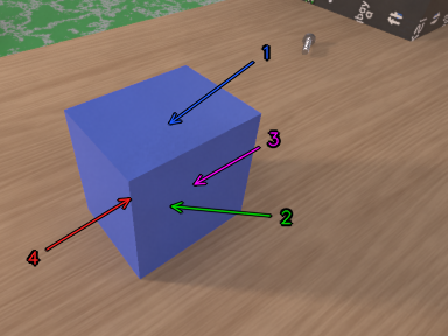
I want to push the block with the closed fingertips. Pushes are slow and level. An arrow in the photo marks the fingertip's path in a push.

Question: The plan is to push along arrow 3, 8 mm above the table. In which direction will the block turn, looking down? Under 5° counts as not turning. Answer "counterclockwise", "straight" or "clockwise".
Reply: straight
